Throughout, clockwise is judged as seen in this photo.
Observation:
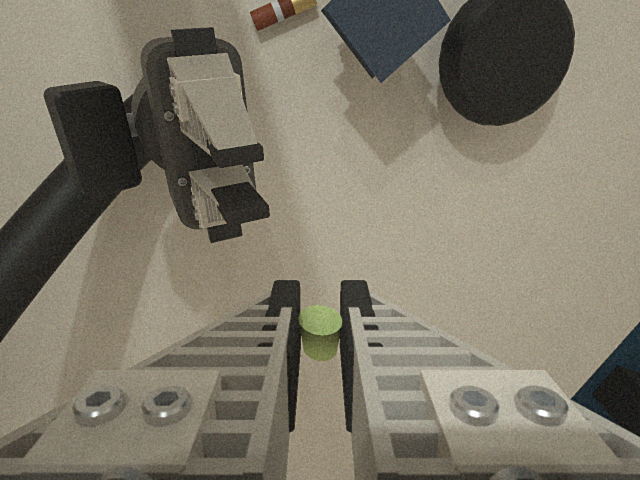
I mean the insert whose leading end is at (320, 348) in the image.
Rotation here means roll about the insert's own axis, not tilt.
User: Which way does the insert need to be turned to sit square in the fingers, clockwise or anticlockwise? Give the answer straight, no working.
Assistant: anticlockwise
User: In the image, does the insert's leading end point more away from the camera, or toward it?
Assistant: away
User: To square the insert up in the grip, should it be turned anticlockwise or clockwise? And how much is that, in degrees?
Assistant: 8.5° anticlockwise
